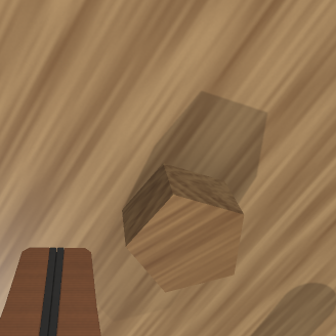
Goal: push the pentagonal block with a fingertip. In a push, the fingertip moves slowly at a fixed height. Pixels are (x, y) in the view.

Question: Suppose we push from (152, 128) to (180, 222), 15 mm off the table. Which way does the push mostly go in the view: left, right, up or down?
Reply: down

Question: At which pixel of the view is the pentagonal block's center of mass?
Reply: (182, 226)

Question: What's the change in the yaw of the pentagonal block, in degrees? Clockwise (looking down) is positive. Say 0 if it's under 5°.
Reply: 0
